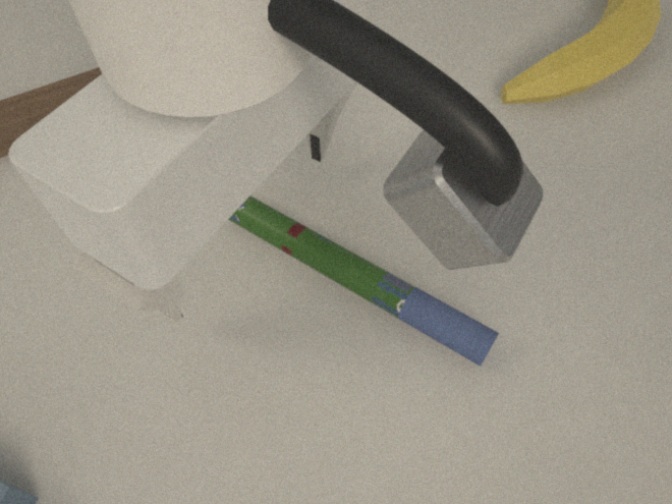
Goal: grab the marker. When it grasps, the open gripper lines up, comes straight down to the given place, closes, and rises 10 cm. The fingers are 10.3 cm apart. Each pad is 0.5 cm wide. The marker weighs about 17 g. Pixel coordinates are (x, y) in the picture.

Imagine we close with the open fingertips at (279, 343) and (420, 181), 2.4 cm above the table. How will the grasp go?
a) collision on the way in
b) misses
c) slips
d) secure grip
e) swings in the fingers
b
